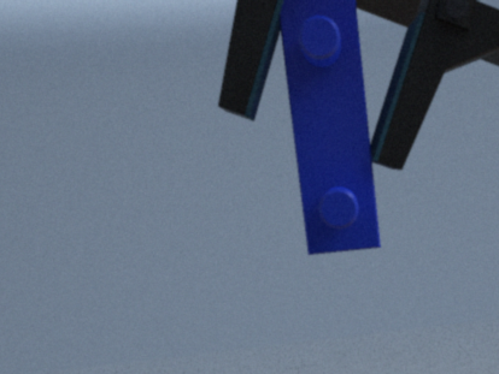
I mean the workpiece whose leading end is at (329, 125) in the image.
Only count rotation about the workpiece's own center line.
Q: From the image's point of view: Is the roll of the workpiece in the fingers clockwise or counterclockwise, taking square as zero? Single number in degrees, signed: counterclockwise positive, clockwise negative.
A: 24
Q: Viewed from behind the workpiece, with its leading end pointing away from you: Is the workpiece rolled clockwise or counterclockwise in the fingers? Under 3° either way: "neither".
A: Clockwise
